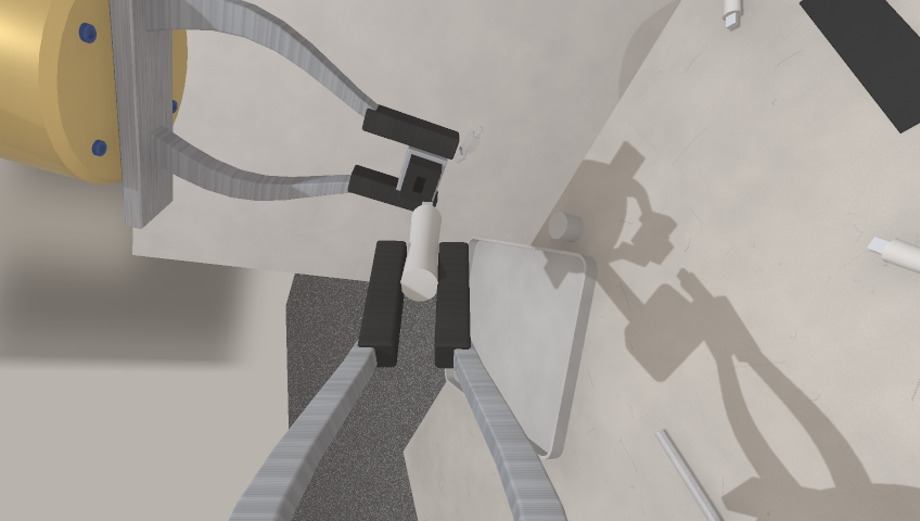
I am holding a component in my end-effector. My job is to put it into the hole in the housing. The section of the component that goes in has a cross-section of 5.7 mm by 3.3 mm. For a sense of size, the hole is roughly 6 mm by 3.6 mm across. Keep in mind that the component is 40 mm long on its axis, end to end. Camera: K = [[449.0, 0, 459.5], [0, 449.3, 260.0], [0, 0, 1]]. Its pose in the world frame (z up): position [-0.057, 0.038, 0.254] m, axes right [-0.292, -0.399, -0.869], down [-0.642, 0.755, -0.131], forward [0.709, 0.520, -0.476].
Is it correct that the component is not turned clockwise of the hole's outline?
Yes
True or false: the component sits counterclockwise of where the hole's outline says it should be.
True.
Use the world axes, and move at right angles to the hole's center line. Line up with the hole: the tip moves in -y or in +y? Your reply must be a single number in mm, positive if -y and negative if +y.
-0.5
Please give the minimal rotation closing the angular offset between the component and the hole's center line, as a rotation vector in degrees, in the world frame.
[0, 0, -1]
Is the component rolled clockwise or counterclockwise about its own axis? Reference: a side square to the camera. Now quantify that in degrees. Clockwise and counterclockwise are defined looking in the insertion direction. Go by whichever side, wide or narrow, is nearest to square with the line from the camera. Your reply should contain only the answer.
Counterclockwise, 5.9°
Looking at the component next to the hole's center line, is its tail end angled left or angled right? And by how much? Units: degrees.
Right, 0.1°
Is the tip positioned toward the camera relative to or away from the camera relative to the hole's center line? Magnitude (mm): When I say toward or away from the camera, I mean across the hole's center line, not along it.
Away, 0.4 mm
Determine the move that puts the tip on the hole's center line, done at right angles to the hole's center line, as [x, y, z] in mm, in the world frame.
[1.1, 0.5, 3.5]
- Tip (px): (427,209)
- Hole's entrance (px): (419,185)
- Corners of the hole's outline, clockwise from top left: (417,176), (427,179), (422,194), (412,191)
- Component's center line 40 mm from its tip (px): (419,285)
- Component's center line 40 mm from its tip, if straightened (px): (418,286)
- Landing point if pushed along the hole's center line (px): (430,188)
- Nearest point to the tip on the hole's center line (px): (416,206)
